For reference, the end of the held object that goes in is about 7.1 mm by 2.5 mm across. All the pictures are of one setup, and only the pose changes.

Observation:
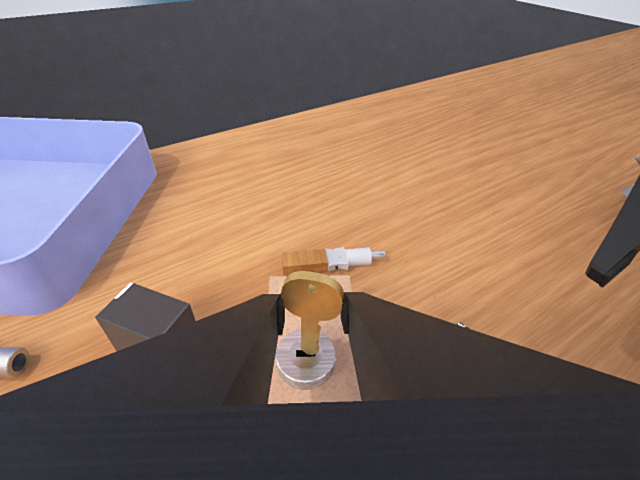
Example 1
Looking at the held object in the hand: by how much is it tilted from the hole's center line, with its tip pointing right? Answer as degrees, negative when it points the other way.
-1
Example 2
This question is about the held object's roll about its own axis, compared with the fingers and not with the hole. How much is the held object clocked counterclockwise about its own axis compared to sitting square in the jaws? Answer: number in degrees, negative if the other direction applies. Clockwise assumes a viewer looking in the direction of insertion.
-12
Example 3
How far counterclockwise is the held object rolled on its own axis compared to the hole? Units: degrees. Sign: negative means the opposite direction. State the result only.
-12
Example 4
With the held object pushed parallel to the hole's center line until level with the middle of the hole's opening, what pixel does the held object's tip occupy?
(310, 352)
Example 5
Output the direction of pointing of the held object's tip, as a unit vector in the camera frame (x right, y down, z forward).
[-0.04, 0.74, 0.67]

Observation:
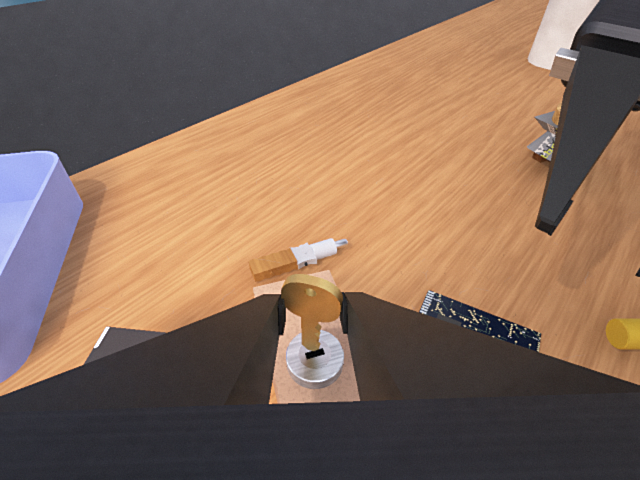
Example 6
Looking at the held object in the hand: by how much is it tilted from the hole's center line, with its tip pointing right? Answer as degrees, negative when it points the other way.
-1
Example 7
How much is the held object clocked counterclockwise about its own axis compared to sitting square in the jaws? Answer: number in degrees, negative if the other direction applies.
-18
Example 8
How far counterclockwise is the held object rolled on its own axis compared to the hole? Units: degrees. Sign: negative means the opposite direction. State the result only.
-33
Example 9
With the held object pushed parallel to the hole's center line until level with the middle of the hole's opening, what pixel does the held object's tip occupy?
(311, 352)
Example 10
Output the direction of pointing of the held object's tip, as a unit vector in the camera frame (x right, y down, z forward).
[-0.02, 0.69, 0.73]

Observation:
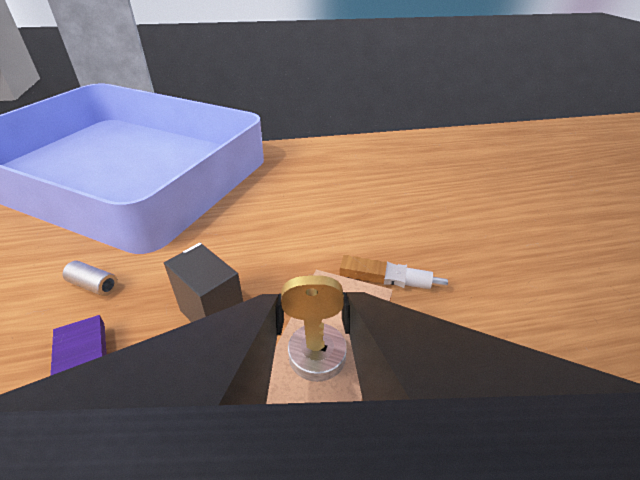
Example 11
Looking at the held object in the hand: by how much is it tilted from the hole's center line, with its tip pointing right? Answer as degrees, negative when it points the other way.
2
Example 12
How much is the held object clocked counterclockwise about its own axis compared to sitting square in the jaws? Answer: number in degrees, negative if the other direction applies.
0
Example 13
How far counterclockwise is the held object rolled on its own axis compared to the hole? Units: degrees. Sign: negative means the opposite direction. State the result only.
22
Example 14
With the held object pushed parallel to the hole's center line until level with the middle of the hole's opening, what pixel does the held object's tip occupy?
(315, 348)
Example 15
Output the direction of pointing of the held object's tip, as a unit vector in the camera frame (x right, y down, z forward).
[0.03, 0.69, 0.72]

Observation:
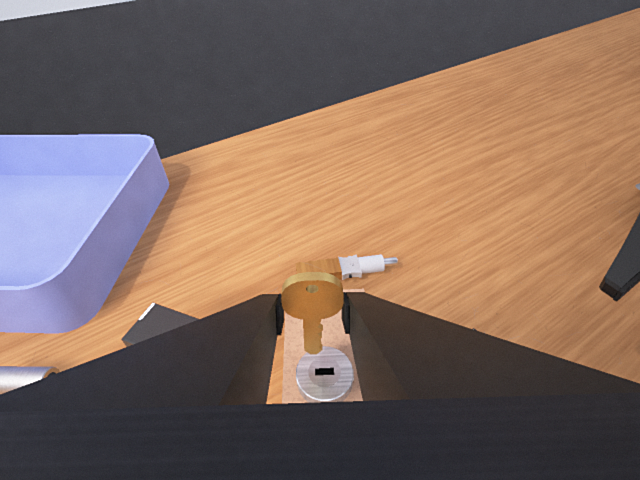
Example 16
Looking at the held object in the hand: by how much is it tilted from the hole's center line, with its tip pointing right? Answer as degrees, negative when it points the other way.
-2
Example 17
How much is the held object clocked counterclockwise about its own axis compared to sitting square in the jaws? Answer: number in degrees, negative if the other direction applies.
0
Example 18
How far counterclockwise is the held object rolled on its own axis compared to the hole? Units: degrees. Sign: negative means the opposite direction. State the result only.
0
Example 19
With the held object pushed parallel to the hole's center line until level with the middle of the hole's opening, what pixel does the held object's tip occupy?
(314, 364)
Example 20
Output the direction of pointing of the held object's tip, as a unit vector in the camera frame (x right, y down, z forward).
[0.00, 0.74, 0.67]
